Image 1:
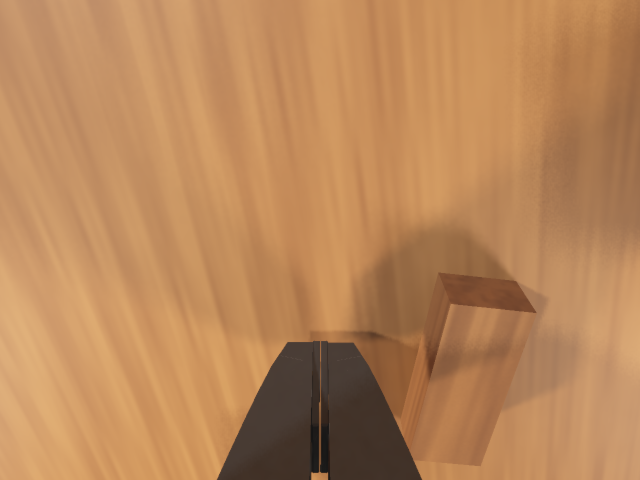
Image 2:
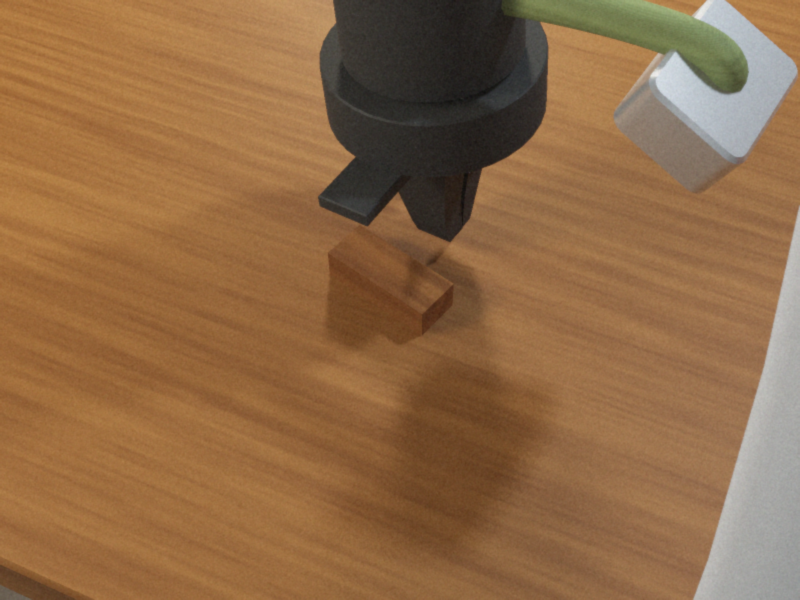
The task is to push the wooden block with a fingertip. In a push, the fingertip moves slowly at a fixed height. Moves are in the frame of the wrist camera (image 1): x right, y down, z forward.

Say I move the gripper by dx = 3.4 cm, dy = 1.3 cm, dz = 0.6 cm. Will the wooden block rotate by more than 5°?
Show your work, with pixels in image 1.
The push goes from (320, 363) to (445, 404).
In image 1, it goes mostly right.
The center of mass is at (460, 373).
The push's line passes below the center of mass.
Pushing right, below the center of mass, turns it counterclockwise.
Answer: Yes
